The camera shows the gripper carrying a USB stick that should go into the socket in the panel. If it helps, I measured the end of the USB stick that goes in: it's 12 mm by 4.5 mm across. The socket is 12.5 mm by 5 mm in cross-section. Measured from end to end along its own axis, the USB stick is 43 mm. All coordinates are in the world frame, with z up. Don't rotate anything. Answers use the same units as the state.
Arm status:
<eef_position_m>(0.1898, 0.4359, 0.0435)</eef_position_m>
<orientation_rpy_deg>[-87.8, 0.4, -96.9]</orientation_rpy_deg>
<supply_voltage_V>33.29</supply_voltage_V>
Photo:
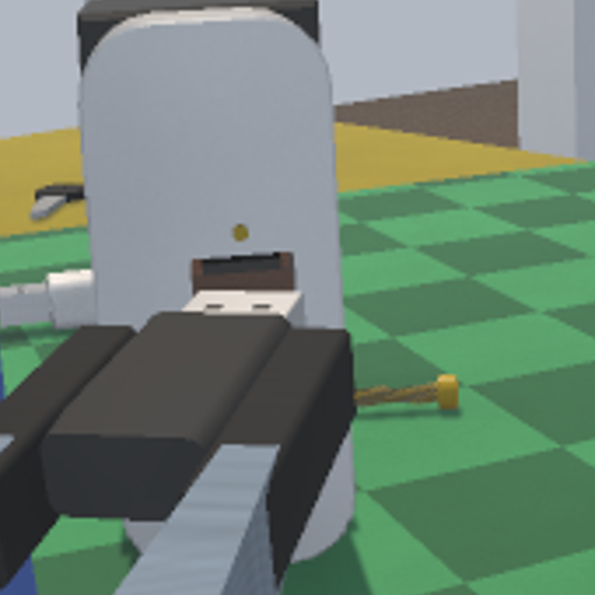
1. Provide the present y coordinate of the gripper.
0.4359 m

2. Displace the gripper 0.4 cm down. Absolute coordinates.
(0.1898, 0.4359, 0.0395)
